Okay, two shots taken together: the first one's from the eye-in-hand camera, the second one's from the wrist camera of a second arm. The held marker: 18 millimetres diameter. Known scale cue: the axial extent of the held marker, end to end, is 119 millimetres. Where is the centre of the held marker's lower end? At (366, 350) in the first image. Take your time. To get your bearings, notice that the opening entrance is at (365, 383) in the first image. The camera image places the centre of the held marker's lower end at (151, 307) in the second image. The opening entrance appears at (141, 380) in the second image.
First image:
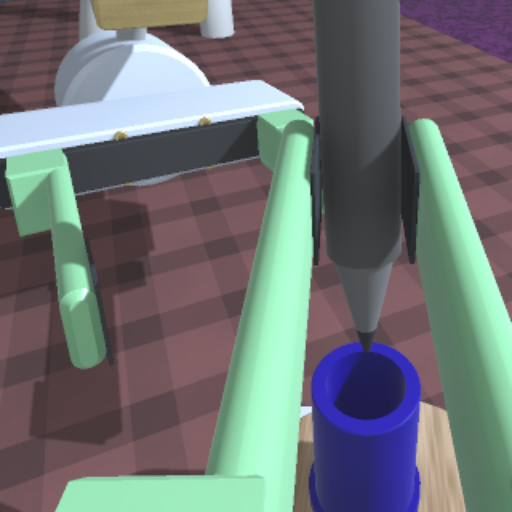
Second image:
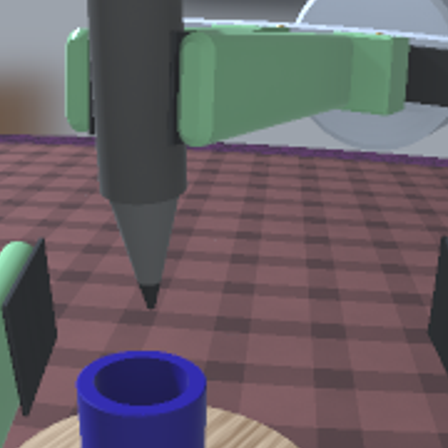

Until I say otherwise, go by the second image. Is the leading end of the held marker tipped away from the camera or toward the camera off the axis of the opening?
away
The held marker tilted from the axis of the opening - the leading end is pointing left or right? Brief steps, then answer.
Leading end at (151, 307)
50 mm back along its center line: (138, 86)
If it were straight, that would be at (153, 80)
The difference has a component of 14.5 px left
At about 5.04 px/mm, that's 14.5 / 5.04 = 2.9 mm
Its upper end leans asin(2.9 / 50) = 3° that way, so its leading end points right
Answer: right
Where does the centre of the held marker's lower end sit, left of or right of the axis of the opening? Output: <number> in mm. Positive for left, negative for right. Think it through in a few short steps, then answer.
Leading end at (151, 307), opening at (141, 380)
Gap along the axis ≈ 16.9 mm
Pushed straight in, it lands at (151, 373)
Its miss has a component of 10.4 px right
Scale that way ≈ 4.31 px/mm
Offset = 10.4 / 4.31 = 2.4 mm
Answer: -2.4
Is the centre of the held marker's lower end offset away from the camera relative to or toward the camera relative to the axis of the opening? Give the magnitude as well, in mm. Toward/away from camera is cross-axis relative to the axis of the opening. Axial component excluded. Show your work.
The second image: leading end at (151, 307), opening at (141, 380)
The first image: leading end at (366, 350), opening at (365, 383)
Let g be the gap along the axis, d the offset away from the second image's camera, and s the offset to the right in the second image
s ≈ 2.4 mm
In the second image it looks 16.2 mm out along the axis: 0.86 g + 0.51 d = 16.2
In the first image it looks 7.7 mm out along the axis: 0.64 g - 0.61 d - 0.47 s = 7.7
Solving: g = 16.9 mm, d = 3.3 mm
Answer: 3.3 mm away
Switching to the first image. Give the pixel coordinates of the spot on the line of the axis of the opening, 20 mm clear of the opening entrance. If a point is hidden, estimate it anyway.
(366, 328)
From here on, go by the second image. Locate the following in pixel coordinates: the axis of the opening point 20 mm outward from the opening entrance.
(140, 300)
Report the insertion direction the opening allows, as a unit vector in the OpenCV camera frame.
[-0.04, 0.94, 0.33]
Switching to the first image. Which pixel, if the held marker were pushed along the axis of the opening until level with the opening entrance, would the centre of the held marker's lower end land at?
(366, 396)
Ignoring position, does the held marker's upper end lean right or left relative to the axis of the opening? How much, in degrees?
2° left
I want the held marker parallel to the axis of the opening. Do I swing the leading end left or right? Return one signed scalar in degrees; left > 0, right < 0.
2
